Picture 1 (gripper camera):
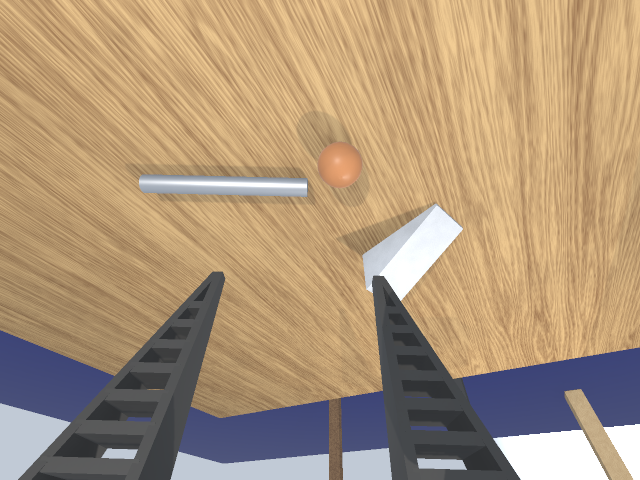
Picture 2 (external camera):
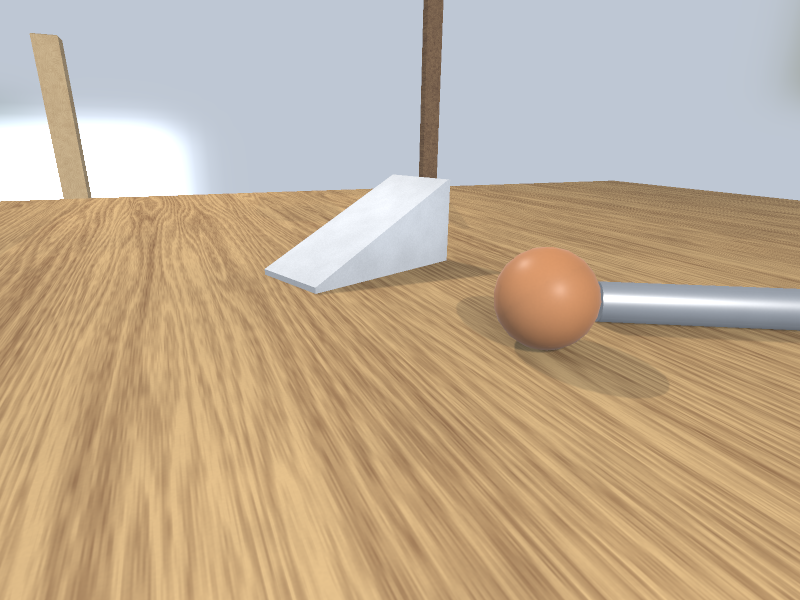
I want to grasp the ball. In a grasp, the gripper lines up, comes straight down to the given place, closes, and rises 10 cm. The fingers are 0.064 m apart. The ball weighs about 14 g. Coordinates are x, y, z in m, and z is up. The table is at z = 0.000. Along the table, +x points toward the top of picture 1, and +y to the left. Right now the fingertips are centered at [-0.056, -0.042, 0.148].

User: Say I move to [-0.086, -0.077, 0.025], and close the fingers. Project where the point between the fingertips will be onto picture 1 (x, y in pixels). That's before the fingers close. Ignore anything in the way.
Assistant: [356, 181]

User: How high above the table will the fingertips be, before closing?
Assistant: 0.025 m

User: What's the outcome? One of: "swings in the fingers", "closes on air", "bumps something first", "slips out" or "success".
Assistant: slips out

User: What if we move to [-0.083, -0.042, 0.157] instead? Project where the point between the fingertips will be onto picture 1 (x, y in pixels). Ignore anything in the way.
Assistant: [299, 328]

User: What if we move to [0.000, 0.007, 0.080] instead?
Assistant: [199, 85]
